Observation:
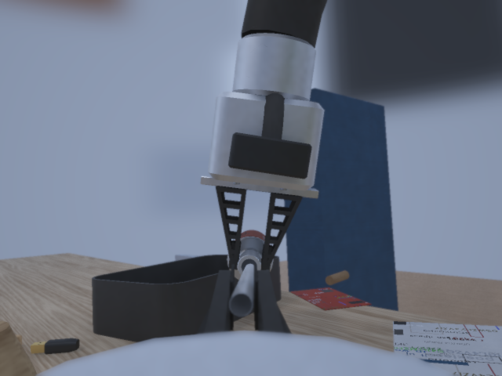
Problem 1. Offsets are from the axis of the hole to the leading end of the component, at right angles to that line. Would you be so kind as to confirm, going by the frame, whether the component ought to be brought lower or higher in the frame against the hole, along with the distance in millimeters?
Lower, 4 mm
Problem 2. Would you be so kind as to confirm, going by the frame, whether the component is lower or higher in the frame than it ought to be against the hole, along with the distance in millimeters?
Higher, 4 mm
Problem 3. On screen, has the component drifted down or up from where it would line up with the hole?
Up
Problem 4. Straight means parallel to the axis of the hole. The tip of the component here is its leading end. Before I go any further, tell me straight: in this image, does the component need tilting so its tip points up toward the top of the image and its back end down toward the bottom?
Yes
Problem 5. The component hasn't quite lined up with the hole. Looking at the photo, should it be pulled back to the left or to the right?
It should be pulled back to the left.
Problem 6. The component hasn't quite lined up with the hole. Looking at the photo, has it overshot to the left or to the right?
It has overshot to the right.
